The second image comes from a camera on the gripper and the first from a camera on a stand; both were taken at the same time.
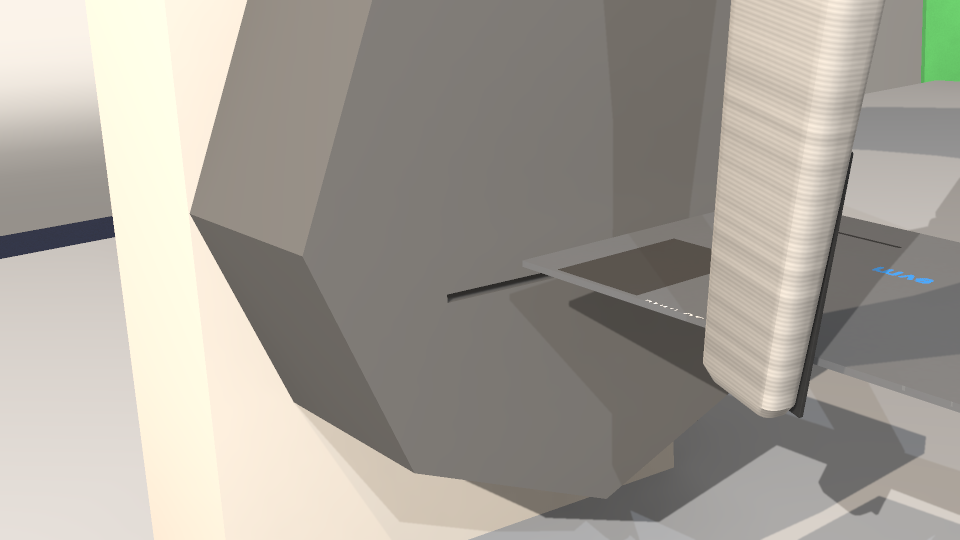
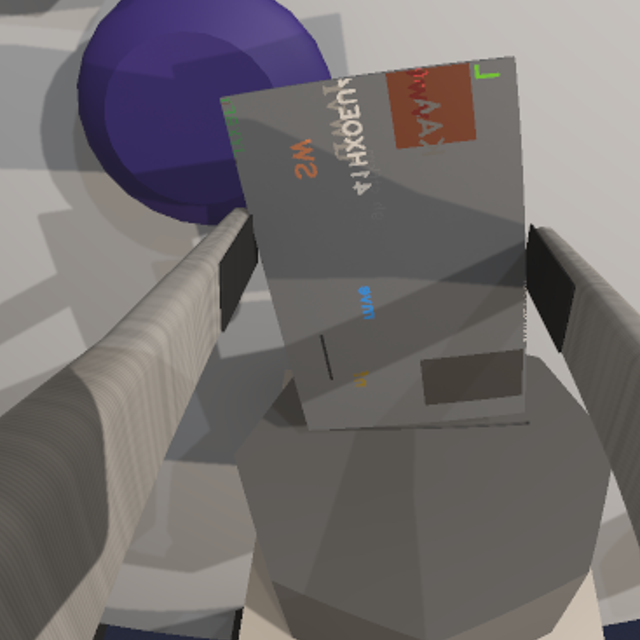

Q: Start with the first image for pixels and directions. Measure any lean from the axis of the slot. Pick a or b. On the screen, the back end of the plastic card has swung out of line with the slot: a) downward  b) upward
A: a
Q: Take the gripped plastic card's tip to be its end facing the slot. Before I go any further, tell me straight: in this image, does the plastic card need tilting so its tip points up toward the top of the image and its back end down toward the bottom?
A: No
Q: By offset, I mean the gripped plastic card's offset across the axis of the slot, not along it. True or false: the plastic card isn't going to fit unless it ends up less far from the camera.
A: True
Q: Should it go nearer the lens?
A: Yes
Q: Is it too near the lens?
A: No
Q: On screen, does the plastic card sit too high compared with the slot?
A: Yes
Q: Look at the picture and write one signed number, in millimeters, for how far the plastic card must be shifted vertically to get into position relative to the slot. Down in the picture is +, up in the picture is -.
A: +8 mm
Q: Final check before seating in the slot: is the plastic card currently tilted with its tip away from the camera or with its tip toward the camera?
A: It is tilted with its tip 8° toward the camera.
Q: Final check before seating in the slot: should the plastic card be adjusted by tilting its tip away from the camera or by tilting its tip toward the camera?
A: It should be adjusted by tilting its tip 8° away from the camera.
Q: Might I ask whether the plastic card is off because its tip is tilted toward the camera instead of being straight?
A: Yes
